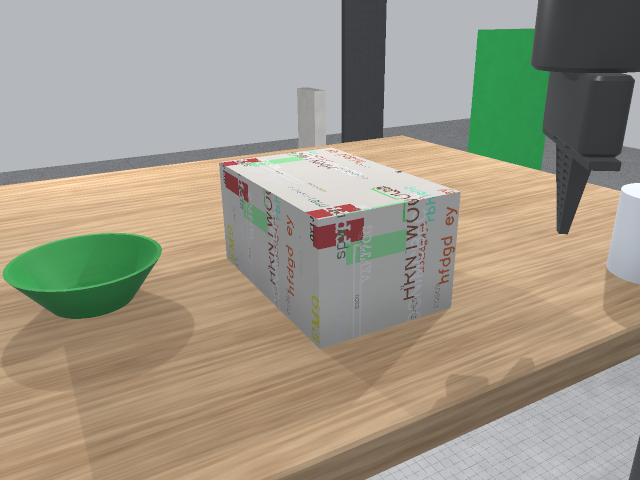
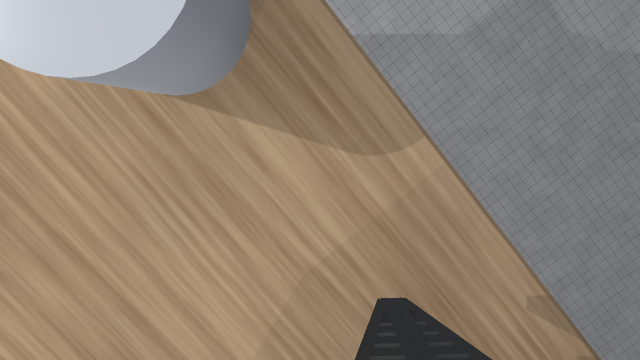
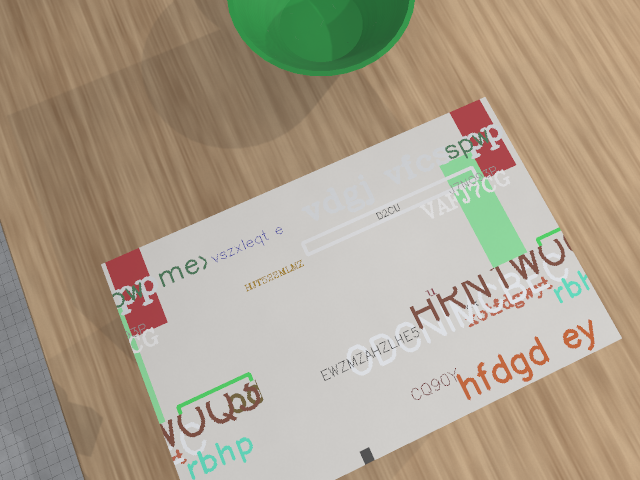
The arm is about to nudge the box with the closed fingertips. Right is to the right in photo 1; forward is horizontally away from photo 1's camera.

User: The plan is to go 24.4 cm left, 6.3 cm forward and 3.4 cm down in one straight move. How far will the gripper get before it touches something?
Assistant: About 7.3 cm
